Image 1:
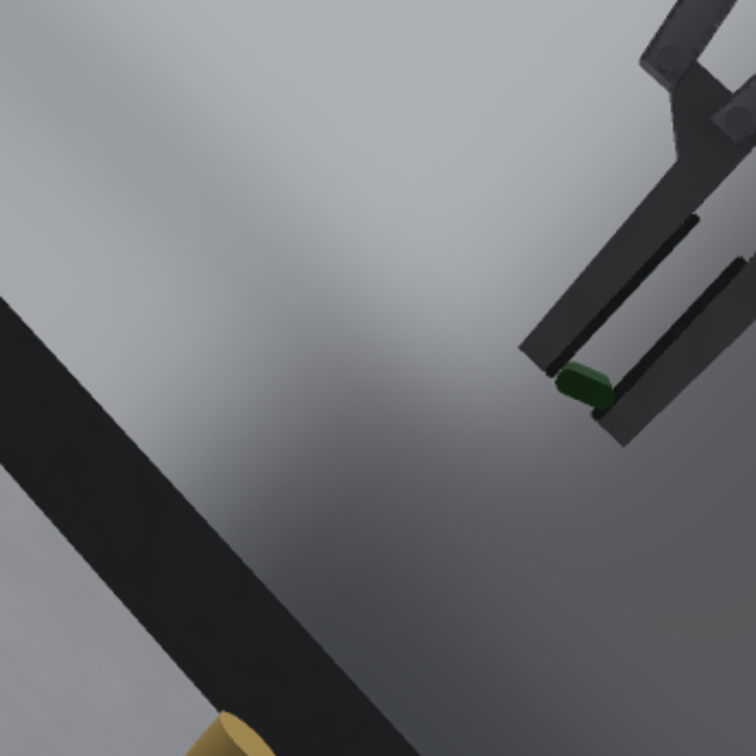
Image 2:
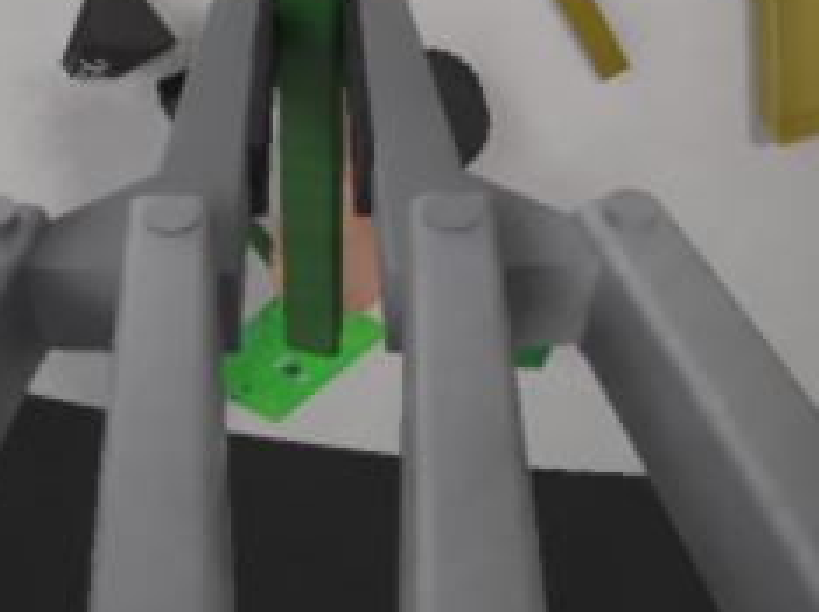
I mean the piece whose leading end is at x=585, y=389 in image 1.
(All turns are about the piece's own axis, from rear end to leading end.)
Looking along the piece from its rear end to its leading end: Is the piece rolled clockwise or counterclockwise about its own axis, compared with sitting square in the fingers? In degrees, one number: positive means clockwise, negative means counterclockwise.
20

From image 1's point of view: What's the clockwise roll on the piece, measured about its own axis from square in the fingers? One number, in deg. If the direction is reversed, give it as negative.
-20
